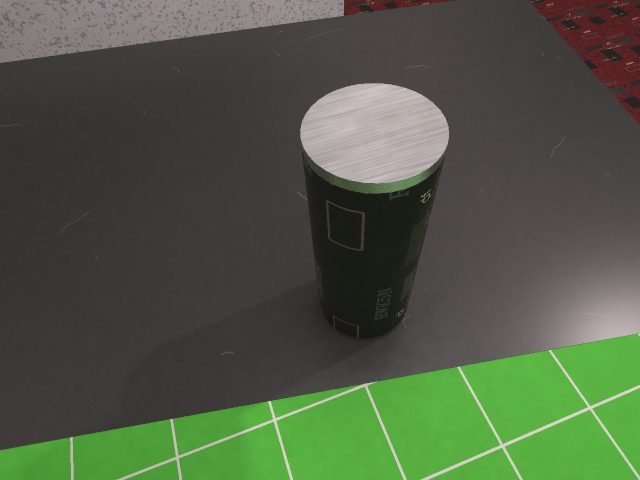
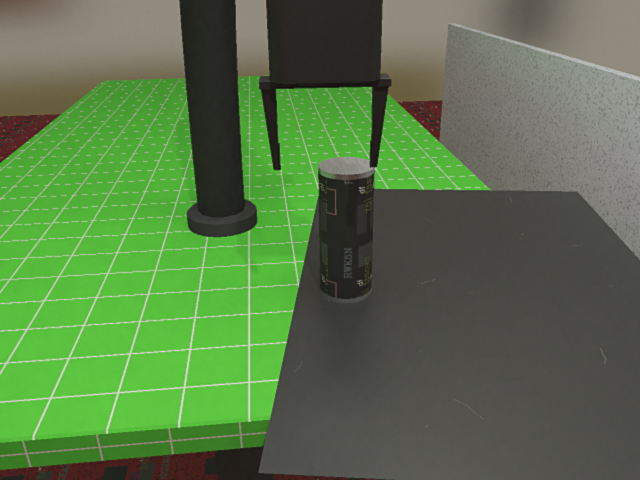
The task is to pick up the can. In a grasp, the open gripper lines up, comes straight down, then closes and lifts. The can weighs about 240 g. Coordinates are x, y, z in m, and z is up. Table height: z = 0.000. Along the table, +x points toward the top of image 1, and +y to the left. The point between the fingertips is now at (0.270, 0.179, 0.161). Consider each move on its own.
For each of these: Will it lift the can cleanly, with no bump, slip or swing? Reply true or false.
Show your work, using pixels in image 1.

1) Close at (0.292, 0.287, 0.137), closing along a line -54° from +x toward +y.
Open fingertips: (255, 120) and (398, 49)
Their height above the table: 0.137 m
Way in: clear.
Between the pads: nothing. They close 0.003 m short of it.
Answer: false

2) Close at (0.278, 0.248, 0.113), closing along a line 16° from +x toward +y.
Open fingertips: (396, 100) and (469, 213)
Their height above the table: 0.113 m
Way in: clear.
The fingers overlap it by 0.021 m from their tips.
They only catch its edge, so the first finger pushes it aside.
Answer: false

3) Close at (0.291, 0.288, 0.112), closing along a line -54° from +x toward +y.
Open fingertips: (261, 172) and (390, 103)
Their height above the table: 0.112 m
Way in: clear.
The fingers overlap it by 0.022 m from their tips.
They meet a corner or a slope.
That's too steep for friction to hold.
Answer: false

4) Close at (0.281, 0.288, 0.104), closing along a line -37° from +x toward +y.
Open fingertips: (280, 217) and (375, 121)
Their height above the table: 0.104 m
Way in: clear.
The fingers overlap it by 0.030 m from their tips.
They meet a corner or a slope.
That's too steep for friction to hold.
Answer: false

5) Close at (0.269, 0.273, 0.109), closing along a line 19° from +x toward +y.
Open fingertips: (338, 123) and (403, 240)
Their height above the table: 0.109 m
Way in: clear.
The fingers overlap it by 0.025 m from their tips.
Width at the pads: 0.052 m
Once gripped, the pads press on it head-on.
Weight: about 240 g
Center of mass: (366, 236), 0.001 m horizontally from the middle of where it's gripped
The pads can hold that.
Answer: true

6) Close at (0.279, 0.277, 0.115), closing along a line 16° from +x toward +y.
Open fingertips: (331, 99) and (387, 211)
Their height above the table: 0.115 m
Way in: a finger hits the can at (396, 173).
Answer: false
